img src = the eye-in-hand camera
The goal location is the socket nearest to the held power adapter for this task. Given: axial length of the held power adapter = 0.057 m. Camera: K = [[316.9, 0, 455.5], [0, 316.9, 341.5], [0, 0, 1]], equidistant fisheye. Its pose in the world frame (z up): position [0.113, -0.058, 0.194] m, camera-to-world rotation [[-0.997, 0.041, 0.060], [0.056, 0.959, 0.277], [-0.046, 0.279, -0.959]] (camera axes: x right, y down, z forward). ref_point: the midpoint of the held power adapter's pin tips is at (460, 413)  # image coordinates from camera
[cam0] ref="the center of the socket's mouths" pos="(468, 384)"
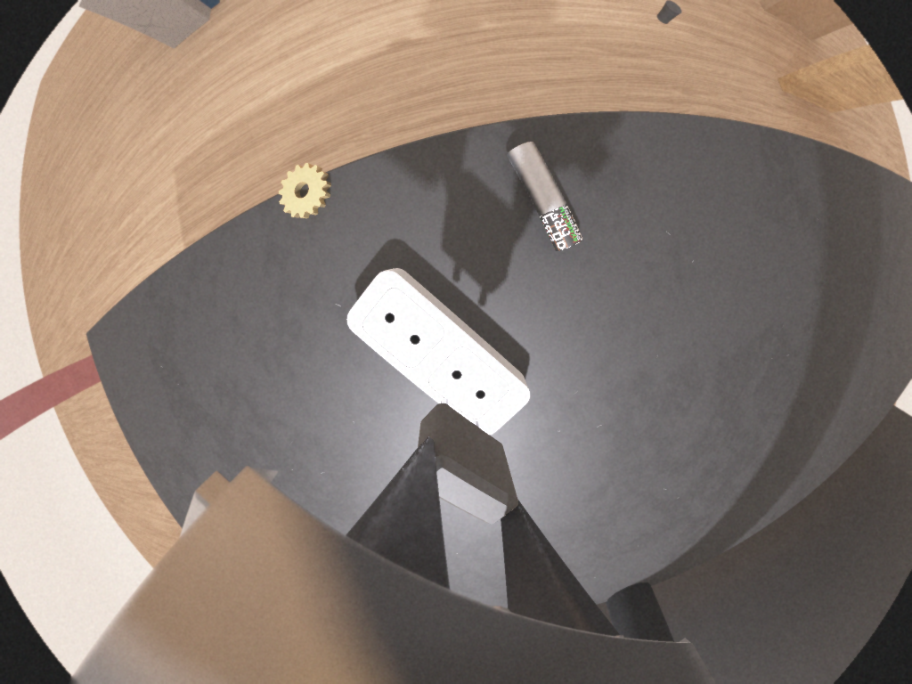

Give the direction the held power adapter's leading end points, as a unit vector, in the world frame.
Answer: [0.08, -0.02, -1.00]
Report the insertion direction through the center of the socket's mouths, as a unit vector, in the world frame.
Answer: [0.00, 0.00, -1.00]
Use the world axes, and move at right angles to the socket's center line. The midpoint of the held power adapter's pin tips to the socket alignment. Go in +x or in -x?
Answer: -x
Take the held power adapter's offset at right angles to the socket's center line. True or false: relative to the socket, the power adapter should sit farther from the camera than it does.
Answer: True
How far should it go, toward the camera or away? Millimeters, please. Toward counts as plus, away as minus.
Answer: -3 mm
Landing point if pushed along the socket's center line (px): (462, 380)
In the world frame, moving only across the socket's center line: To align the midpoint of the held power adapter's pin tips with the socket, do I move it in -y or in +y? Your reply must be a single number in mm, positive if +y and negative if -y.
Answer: 3
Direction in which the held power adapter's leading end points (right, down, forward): [-0.03, -0.29, 0.96]
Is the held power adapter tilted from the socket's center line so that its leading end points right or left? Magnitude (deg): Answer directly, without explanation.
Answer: Left, 5 degrees
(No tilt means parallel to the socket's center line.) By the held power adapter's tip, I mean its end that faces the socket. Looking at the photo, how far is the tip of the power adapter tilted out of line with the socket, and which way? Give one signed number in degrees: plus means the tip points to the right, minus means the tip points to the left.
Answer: -5°
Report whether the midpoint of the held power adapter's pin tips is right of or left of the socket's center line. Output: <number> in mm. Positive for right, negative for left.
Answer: -4
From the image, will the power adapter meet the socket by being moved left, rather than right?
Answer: No
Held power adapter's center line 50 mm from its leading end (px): (467, 484)
